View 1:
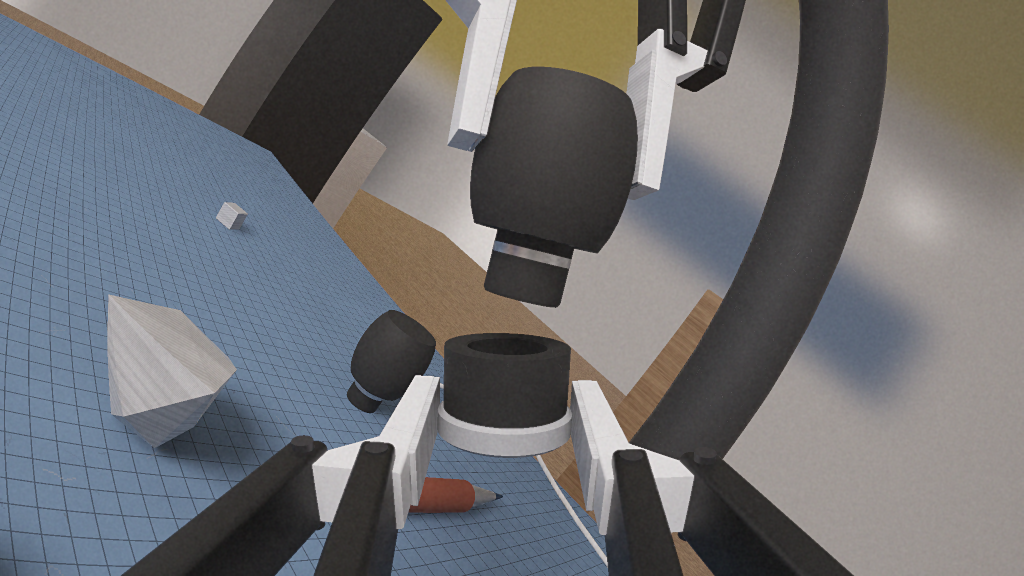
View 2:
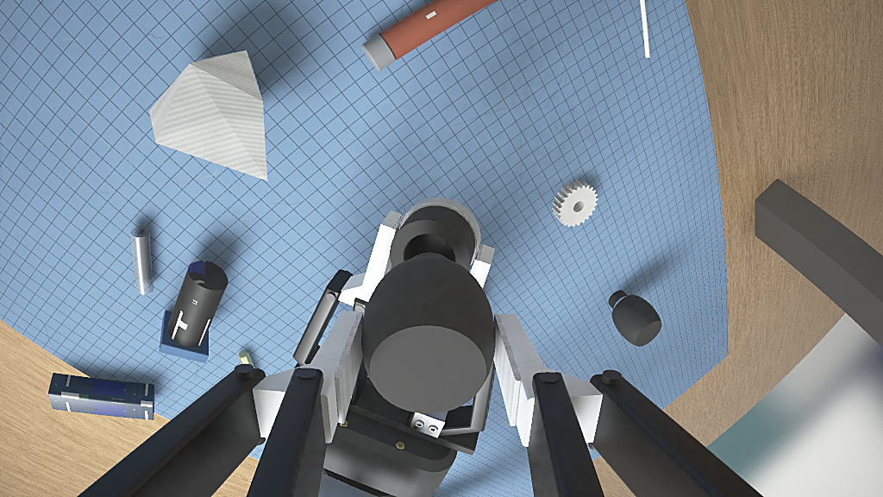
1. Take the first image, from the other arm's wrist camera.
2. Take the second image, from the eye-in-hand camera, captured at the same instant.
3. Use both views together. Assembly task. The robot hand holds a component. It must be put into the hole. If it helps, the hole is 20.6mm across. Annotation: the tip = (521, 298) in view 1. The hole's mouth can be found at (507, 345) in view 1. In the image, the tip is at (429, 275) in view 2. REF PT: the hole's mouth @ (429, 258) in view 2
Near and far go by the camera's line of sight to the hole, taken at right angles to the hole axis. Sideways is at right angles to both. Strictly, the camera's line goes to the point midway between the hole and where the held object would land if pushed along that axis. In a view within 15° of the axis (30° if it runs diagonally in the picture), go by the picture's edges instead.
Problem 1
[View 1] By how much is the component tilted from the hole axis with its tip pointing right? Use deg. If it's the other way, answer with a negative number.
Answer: -11

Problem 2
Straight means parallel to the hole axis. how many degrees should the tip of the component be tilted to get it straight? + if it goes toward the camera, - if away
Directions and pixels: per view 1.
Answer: -2°

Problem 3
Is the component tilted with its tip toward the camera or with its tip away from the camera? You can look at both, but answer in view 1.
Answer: It's tilted 2° with its tip toward the camera.

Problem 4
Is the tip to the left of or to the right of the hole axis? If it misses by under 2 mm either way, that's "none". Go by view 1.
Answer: Right

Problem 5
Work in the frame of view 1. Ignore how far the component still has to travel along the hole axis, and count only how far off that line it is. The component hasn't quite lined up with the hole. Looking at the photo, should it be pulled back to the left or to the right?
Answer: It should be pulled back to the left.
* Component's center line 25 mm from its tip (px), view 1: (544, 202)
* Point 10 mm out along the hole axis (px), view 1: (509, 306)
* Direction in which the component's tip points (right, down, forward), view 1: [-0.24, 0.97, 0.07]
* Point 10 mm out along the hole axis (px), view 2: (423, 269)
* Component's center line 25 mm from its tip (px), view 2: (428, 312)
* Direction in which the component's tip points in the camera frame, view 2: [-0.01, -0.43, 0.90]
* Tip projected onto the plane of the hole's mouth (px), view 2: (436, 261)
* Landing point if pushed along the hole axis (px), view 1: (519, 345)

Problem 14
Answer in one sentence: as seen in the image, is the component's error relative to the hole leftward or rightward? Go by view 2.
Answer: Its error is rightward.
